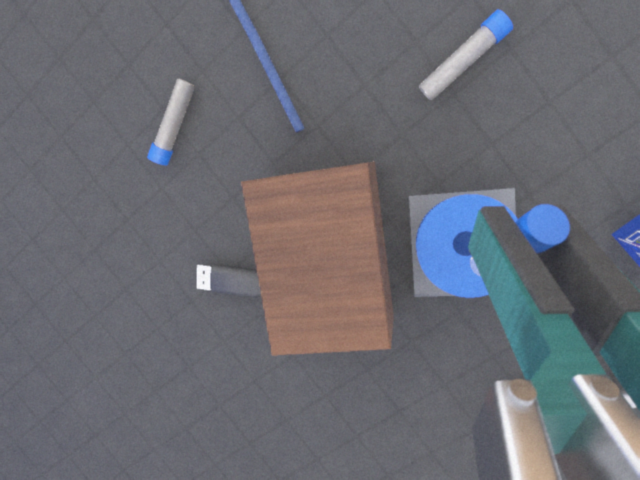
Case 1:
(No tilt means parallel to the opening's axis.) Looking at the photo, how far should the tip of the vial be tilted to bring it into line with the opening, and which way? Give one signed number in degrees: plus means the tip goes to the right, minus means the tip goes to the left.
13°

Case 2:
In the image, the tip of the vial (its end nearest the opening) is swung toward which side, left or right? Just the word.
left

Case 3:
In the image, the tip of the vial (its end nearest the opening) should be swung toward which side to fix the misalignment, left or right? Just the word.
right

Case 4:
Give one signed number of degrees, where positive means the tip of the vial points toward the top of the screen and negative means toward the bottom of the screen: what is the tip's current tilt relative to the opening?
-20

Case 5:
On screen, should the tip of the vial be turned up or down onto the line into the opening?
up

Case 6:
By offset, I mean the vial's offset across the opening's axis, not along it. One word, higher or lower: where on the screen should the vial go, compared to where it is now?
higher

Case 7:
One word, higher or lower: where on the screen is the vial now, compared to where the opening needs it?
lower

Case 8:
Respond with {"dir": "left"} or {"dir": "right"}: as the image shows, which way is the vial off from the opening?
{"dir": "right"}

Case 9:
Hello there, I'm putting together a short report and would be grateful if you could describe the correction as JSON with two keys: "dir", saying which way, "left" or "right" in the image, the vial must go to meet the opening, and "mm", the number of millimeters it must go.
{"dir": "left", "mm": 1.0}

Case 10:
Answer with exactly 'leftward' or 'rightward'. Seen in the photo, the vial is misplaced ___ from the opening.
rightward
